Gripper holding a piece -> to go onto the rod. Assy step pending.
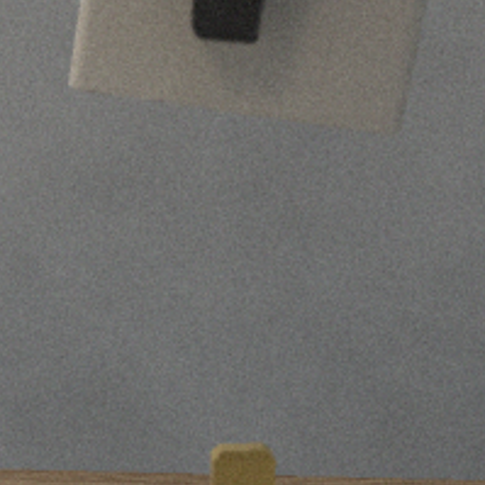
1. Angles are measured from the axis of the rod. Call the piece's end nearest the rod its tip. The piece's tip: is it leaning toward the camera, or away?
away
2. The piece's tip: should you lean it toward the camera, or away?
toward
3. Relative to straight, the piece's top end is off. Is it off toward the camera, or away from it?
toward
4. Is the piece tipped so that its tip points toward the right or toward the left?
Its tip points toward the left.
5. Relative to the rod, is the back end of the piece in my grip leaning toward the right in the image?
Yes
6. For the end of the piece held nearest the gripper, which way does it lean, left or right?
right
